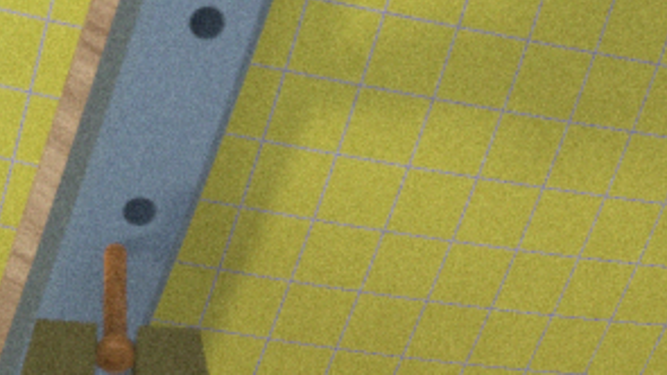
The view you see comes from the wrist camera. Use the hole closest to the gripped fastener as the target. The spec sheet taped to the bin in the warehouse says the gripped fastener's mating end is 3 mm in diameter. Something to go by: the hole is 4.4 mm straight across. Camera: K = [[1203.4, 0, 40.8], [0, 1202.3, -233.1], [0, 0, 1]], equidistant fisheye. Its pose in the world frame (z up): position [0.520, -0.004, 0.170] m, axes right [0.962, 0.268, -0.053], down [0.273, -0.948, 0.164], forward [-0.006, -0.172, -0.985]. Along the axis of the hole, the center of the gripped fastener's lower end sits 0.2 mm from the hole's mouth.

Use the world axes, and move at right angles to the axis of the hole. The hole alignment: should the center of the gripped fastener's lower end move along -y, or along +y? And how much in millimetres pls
+y, 7 mm

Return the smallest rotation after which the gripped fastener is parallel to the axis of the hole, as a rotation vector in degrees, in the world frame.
[-1, 0, 0]

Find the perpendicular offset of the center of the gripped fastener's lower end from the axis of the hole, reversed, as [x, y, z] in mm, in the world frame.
[1.2, 6.8, 0.0]

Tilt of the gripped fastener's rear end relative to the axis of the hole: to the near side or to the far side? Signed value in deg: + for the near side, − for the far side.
-1

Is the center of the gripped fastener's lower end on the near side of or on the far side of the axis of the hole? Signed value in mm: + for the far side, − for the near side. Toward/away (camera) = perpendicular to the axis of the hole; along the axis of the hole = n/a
6

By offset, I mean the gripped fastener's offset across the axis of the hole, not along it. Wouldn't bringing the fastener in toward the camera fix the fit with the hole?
Yes

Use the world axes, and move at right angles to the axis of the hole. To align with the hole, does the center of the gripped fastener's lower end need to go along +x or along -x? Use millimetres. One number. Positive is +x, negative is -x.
1
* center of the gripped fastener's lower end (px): (115, 251)
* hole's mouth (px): (139, 211)
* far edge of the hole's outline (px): (140, 225)
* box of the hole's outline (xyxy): [122, 197, 156, 225]
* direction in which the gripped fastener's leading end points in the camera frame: [0.06, -0.18, 0.98]
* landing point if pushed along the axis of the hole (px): (115, 251)
